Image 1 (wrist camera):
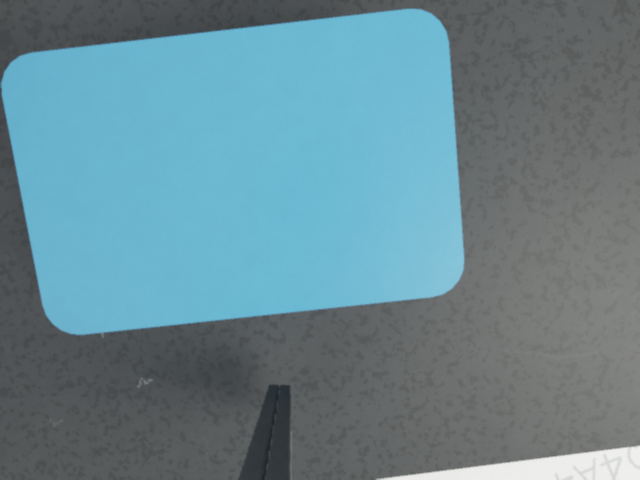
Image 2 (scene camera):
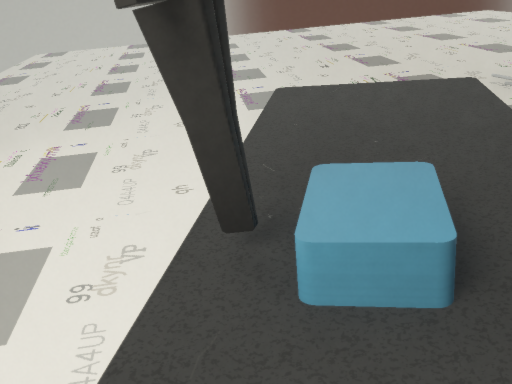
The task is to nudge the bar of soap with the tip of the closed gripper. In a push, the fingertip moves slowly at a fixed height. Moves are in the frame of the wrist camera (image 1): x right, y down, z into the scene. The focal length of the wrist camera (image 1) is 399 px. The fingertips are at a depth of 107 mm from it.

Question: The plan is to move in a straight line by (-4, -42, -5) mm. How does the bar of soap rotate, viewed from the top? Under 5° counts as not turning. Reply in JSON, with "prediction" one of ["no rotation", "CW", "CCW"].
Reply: {"prediction": "no rotation"}
